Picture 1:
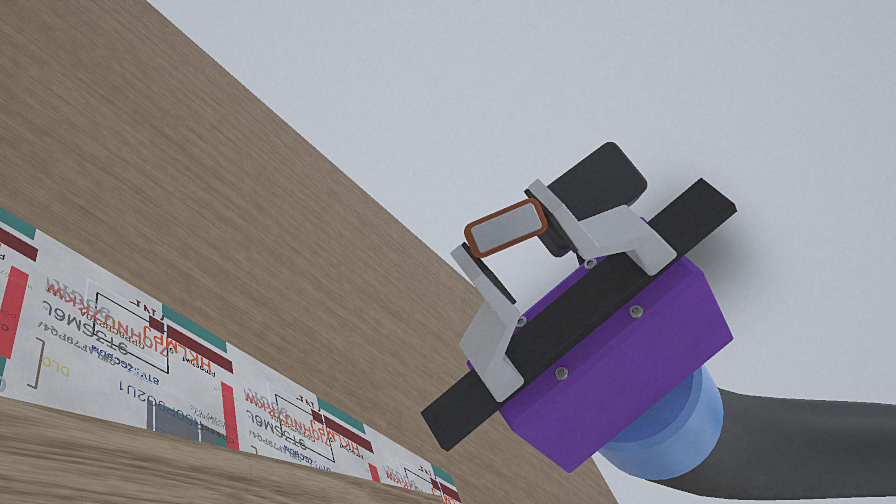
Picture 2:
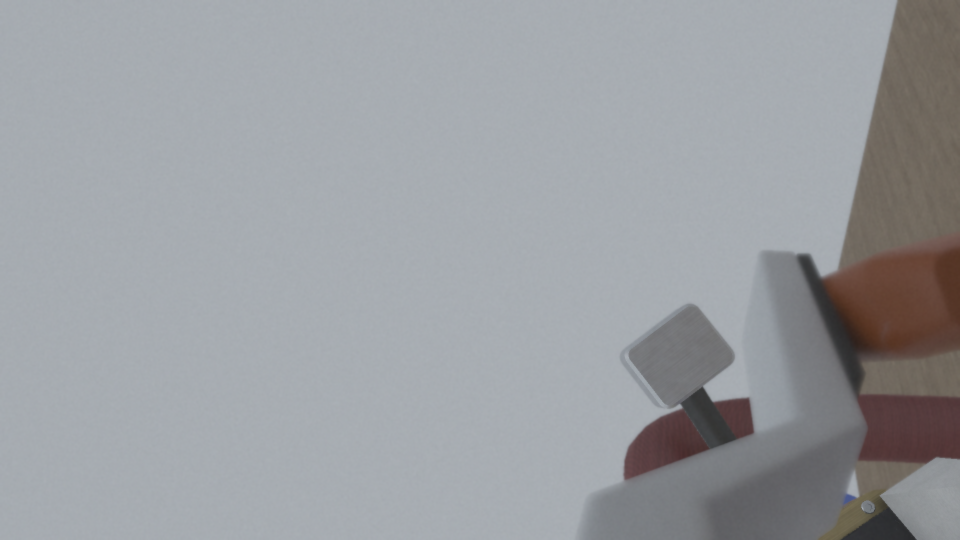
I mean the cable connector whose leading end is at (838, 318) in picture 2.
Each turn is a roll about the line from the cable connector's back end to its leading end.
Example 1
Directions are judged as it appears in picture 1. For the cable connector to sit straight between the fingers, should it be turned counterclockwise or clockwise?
Counterclockwise
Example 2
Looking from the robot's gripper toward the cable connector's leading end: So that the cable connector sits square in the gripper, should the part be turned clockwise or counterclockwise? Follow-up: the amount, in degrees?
17 degrees clockwise
